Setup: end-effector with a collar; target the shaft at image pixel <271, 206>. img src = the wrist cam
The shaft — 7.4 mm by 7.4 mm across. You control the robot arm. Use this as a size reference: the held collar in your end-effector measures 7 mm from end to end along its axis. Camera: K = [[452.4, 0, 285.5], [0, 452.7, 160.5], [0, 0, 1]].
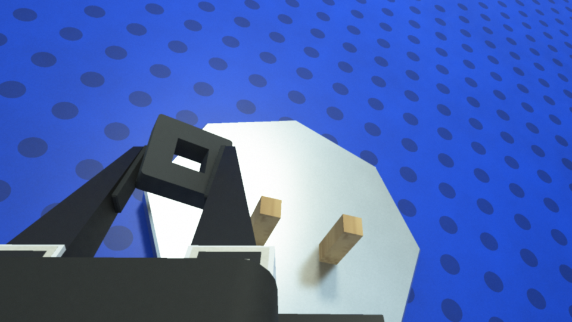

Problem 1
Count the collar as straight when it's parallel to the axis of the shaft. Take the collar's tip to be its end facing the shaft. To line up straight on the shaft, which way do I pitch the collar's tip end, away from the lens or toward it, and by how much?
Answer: Away from the lens, 5°

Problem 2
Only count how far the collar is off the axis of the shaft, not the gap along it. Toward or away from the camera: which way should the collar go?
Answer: Away from the camera

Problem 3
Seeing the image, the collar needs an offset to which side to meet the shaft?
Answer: The right

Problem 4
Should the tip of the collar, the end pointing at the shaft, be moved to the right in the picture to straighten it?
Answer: Yes
